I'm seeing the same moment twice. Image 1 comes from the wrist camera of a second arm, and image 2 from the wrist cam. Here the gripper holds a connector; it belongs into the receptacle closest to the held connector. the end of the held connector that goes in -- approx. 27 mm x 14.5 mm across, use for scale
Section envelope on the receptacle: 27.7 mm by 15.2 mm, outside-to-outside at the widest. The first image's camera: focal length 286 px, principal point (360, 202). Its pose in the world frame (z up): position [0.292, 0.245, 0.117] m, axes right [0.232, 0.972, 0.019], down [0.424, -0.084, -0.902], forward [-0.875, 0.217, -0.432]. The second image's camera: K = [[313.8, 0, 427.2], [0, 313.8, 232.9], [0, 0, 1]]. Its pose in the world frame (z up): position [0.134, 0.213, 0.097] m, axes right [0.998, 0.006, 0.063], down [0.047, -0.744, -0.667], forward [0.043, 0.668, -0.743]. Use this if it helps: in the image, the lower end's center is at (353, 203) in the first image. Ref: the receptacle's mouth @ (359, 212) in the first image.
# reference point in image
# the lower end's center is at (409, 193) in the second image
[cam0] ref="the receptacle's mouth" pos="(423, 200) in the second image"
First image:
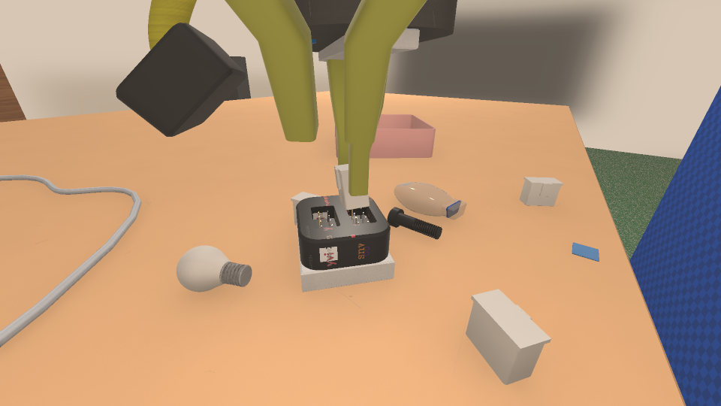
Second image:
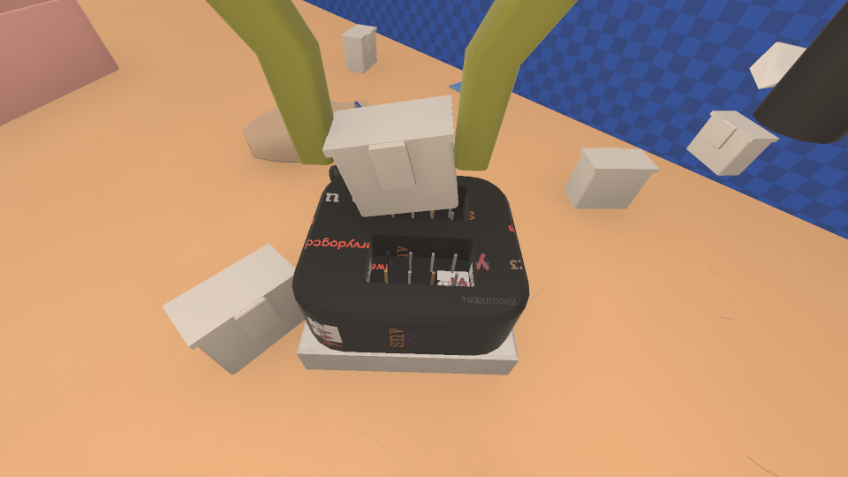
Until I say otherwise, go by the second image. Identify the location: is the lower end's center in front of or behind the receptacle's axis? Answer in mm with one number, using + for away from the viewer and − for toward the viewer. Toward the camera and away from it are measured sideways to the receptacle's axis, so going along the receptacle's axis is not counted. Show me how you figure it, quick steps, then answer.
The second image: lower end at (409, 193), receptacle at (423, 200)
The first image: lower end at (353, 203), receptacle at (359, 212)
Let g be the gap along the axis, d the offset away from the second image's camera, and s the offset to the right in the second image
s ≈ -4.1 mm
In the second image it looks 1.6 mm out along the axis: 0.74 g + 0.67 d + 0.02 s = 1.6
In the first image it looks -3.9 mm across the axis (right is positive): 0.97 d + 0.24 s = -3.9
Solving: g = 5.0 mm, d = -3.0 mm
=> -3.0
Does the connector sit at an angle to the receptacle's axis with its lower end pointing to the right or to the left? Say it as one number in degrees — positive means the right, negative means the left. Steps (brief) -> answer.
Lower end at (409, 193)
20 mm back along its center line: (392, 134)
If it were straight, that would be at (411, 129)
The difference has a component of 18.1 px to the left
At about 4.28 px/mm, that's 18.1 / 4.28 = 4.2 mm
Its upper end leans asin(4.2 / 20) = 12° that way, so its lower end points to the right
=> 12
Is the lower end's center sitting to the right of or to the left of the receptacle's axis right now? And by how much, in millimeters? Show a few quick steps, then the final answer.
Lower end at (409, 193), receptacle at (423, 200)
Gap along the axis ≈ 5.0 mm
Pushed straight in, it lands at (409, 206)
Its miss has a component of 13.6 px to the left
Scale that way ≈ 3.35 px/mm
Offset = 13.6 / 3.35 = 4.1 mm
=> Left, 4.1 mm
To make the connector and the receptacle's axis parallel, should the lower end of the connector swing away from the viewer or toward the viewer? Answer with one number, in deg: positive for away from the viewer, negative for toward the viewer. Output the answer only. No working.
-5
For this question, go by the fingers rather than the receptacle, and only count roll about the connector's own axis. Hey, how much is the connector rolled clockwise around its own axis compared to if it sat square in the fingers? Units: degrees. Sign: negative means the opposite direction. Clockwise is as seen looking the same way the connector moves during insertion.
0
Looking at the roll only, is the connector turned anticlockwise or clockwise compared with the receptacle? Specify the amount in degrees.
0 degrees
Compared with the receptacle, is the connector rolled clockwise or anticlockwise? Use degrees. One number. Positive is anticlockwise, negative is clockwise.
0
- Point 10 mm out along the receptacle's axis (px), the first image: (360, 198)
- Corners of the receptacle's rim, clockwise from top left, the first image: (343, 204), (366, 202), (377, 222), (352, 224)
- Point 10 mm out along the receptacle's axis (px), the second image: (425, 173)
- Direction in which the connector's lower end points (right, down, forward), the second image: [0.15, 0.59, 0.79]
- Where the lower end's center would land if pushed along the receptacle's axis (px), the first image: (353, 210)
